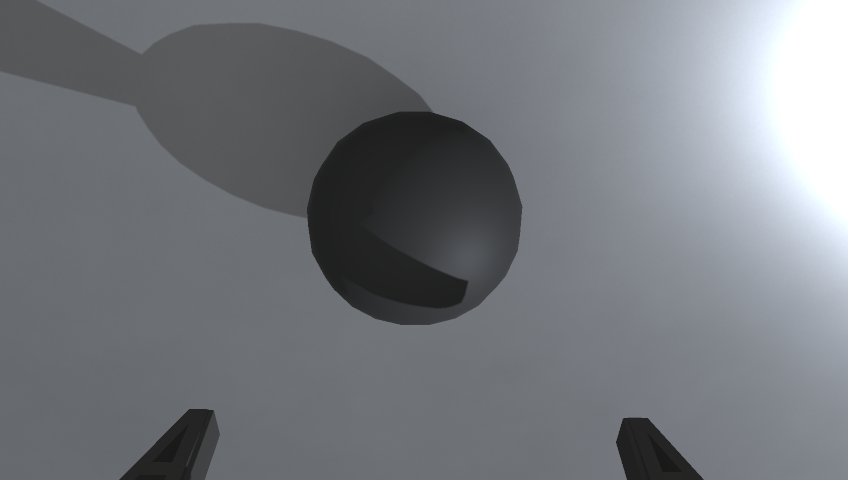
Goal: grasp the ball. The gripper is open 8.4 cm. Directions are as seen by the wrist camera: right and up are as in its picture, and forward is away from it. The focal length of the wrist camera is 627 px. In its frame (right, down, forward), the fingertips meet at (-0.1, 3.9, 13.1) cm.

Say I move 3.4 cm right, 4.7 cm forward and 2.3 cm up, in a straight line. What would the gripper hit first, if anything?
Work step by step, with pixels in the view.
Path of the gripper's tip: (418, 425) to (538, 294)
Height above the table: 8.2 cm to 2.9 cm
After 4.8 cm, a finger hits the ball at (356, 305).
Answer: The ball

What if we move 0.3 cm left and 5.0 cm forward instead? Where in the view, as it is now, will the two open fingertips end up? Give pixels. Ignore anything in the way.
(264, 371) and (555, 377)

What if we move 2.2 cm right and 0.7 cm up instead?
(322, 390) and (724, 397)

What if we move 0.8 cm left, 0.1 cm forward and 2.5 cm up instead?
(180, 299) and (578, 307)

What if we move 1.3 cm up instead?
(217, 357) and (619, 365)
